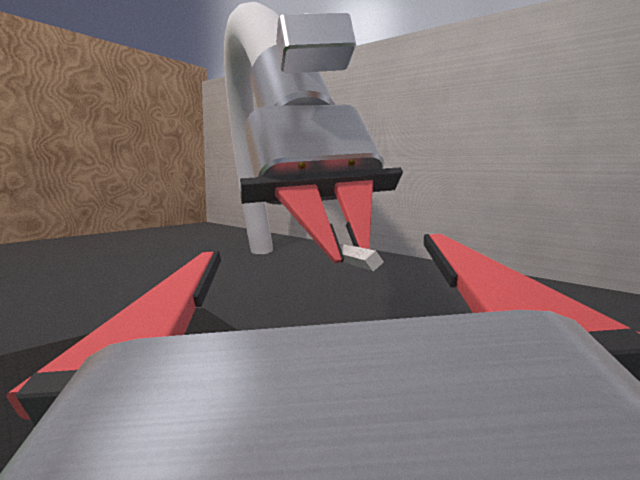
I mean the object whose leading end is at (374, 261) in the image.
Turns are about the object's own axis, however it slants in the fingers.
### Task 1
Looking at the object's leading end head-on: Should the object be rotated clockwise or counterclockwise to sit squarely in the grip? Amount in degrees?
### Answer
Clockwise, 32 degrees
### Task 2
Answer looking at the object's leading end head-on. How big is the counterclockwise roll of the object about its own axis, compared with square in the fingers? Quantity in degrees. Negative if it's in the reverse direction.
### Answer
32
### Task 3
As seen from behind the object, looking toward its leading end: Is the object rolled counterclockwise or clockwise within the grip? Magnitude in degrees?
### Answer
Clockwise, 32 degrees
